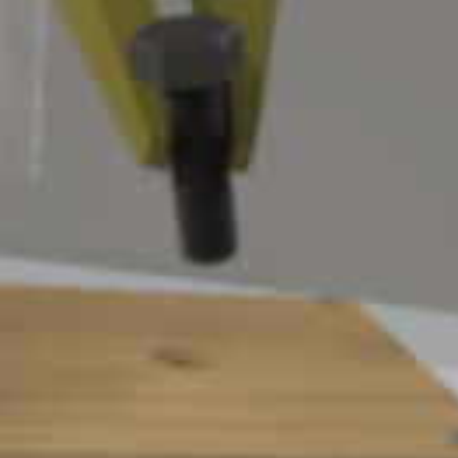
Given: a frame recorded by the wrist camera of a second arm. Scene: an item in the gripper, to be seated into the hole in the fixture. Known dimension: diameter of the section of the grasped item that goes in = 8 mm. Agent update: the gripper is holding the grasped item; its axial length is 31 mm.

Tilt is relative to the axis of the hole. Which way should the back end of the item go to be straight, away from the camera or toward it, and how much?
Away from the camera, 19.0 degrees.
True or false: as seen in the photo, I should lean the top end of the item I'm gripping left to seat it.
False
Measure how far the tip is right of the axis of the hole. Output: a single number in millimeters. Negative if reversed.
1
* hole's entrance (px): [192, 357]
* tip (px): [210, 252]
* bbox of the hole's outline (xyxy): [160, 350, 223, 365]
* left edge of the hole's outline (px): [160, 355]
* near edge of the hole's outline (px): [191, 365]
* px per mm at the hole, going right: 7.4
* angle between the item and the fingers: 72.5 degrees
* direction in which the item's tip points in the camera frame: [0.08, 0.86, 0.50]
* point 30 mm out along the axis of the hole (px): [206, 136]
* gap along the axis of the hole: 15 mm
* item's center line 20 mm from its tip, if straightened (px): [219, 101]
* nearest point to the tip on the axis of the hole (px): [199, 251]
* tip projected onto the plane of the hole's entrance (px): [203, 358]
